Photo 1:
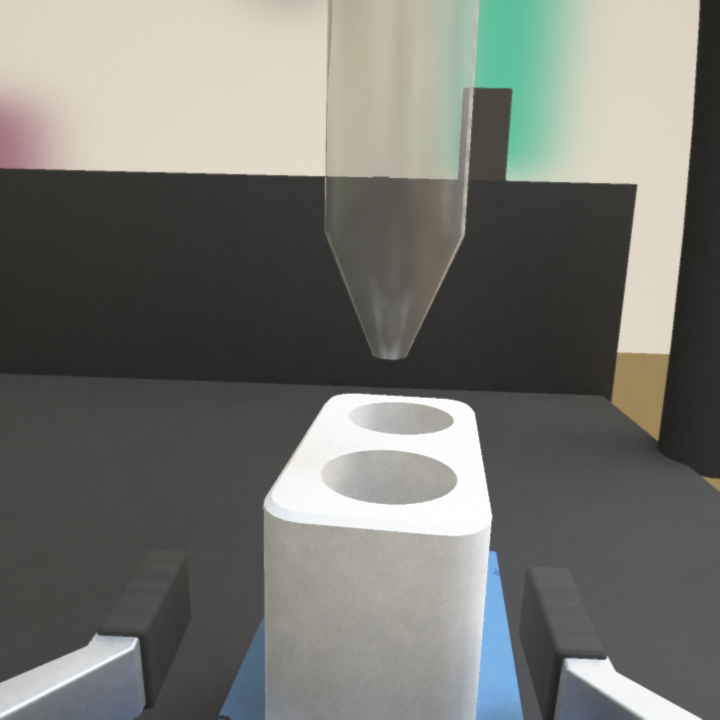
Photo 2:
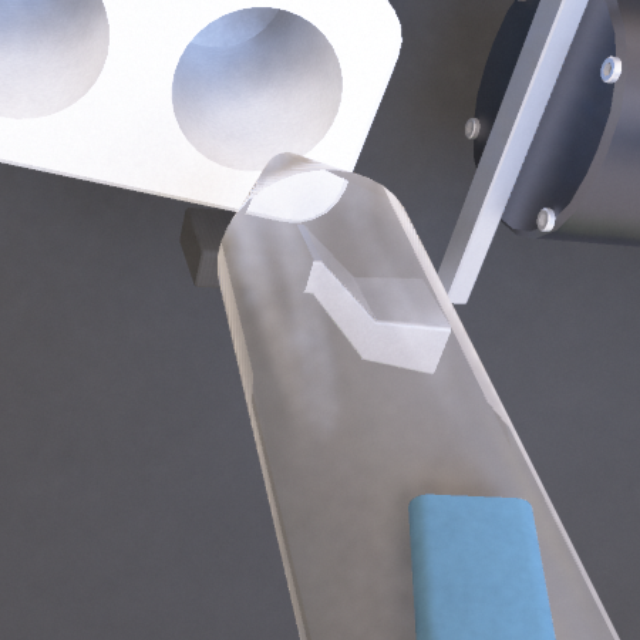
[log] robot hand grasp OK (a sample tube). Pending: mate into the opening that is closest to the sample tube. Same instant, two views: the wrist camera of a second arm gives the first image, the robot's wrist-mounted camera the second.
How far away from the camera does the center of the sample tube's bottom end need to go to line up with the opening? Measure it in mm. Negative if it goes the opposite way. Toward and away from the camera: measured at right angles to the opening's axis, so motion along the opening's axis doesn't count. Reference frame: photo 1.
0

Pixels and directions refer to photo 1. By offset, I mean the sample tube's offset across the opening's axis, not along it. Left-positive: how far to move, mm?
-1 mm
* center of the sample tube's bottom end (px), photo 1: [389, 355]
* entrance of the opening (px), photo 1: [388, 474]
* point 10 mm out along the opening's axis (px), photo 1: [390, 430]
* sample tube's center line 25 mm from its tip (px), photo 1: [394, 232]
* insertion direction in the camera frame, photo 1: [-0.03, 0.97, 0.22]
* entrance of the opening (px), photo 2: [258, 93]
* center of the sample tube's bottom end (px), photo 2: [285, 172]
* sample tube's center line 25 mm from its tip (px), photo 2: [317, 261]
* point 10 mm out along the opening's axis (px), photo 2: [267, 119]
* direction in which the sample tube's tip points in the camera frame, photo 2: [-0.19, -0.65, 0.74]
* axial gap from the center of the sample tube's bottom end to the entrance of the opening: 26 mm
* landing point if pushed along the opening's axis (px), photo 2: [259, 98]
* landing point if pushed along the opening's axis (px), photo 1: [385, 475]

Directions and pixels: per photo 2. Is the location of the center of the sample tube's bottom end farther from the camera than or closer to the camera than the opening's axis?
farther

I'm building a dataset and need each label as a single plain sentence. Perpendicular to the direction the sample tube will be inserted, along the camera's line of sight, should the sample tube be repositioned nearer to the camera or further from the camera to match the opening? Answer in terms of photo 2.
It should be repositioned nearer to the camera.
